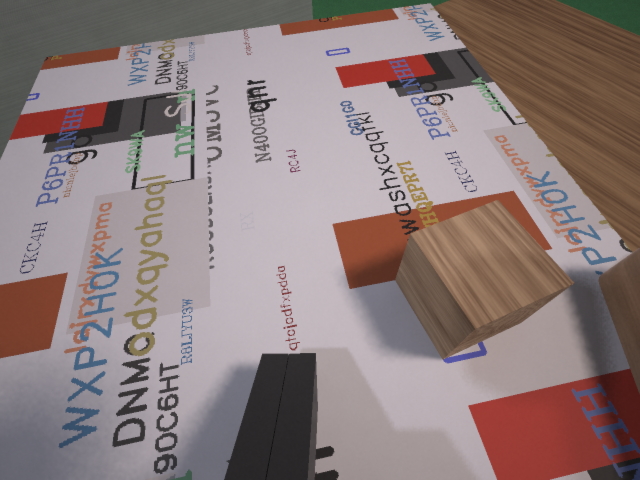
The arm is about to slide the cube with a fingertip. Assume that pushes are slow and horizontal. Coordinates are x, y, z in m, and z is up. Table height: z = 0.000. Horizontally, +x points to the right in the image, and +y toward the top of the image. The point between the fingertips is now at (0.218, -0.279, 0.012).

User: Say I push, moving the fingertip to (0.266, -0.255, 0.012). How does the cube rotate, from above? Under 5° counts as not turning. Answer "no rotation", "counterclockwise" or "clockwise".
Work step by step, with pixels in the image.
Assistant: The push goes from (290, 380) to (437, 303).
In the image, it goes mostly right.
The center of mass is at (469, 281). Projected to the push's height, it's at (465, 286).
The push's line passes through the center of mass.
Pushing right, through the center of mass, slides it with almost no turn.
Answer: no rotation

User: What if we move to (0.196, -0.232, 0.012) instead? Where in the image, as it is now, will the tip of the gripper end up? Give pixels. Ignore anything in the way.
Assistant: (236, 249)

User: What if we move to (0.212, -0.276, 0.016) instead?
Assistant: (267, 368)

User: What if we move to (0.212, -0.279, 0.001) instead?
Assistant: (275, 386)
